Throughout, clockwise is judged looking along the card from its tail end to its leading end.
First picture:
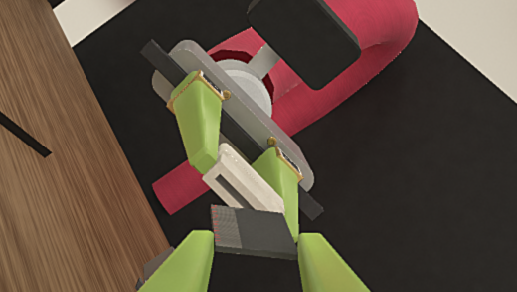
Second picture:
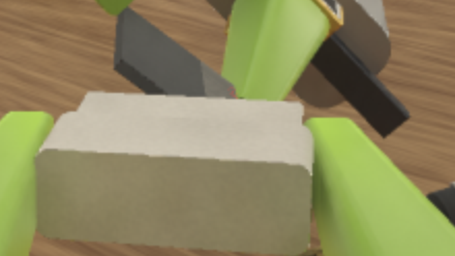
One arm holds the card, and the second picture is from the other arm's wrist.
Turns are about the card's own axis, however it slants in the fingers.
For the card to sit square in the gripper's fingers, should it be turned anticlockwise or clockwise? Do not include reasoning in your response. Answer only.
anticlockwise
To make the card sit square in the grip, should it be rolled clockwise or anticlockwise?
anticlockwise
